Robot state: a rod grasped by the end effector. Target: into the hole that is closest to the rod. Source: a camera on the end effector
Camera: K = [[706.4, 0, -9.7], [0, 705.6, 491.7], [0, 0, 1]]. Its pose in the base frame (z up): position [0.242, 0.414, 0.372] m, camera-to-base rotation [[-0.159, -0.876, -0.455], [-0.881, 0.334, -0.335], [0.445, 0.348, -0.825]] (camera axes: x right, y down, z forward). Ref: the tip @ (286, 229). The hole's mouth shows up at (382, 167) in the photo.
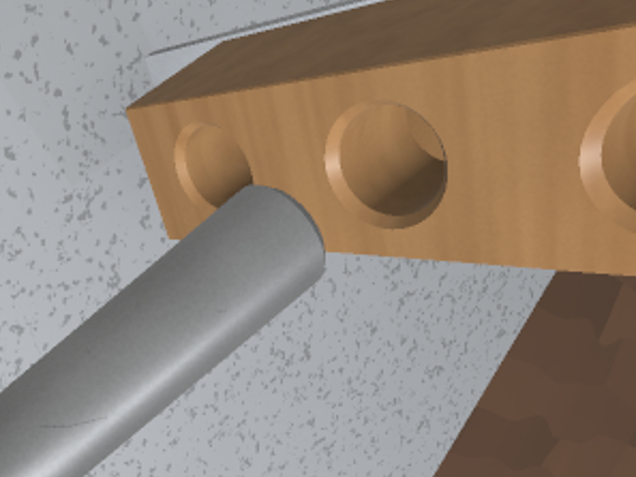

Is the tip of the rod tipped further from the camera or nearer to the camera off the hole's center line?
Nearer
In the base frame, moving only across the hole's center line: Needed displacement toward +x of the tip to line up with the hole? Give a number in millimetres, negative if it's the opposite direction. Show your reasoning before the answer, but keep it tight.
Move toward the bottom of the picture ≈ 1.8 mm, along [-0.81, -0.28, 0.52]
Move further from the camera ≈ 4.4 mm, along [-0.49, -0.17, -0.85]
x: 1.8 × -0.81 + 4.4 × -0.49 = -3.6 mm
Answer: -3.6
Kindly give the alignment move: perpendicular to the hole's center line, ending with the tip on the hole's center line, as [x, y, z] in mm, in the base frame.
[-3.6, -1.3, -2.9]
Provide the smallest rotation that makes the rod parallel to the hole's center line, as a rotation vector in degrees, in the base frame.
[8, 3, -8]
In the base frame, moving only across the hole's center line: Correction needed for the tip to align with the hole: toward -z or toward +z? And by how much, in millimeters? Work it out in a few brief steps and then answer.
Move toward the bottom of the picture ≈ 1.8 mm, along [-0.81, -0.28, 0.52]
Move further from the camera ≈ 4.4 mm, along [-0.49, -0.17, -0.85]
z: 1.8 × 0.52 + 4.4 × -0.85 = -2.8 mm
Answer: 2.8 mm -z
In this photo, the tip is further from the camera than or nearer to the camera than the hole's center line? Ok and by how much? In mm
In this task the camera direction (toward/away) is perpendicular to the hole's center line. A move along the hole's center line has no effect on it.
4.4 mm nearer
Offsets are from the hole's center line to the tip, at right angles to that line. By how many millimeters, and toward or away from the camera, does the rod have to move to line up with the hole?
4.4 mm away from the camera.
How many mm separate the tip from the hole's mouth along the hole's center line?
29.5 mm
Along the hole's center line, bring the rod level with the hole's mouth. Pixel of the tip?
(392, 148)
